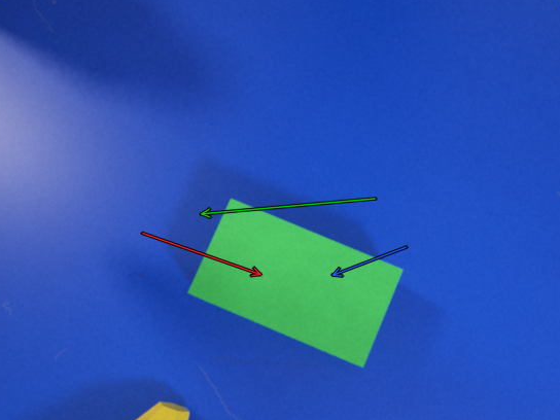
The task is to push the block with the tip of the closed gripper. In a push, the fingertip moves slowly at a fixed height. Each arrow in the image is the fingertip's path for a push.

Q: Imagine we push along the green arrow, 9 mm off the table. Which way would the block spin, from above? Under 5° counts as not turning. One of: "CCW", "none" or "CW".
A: CCW
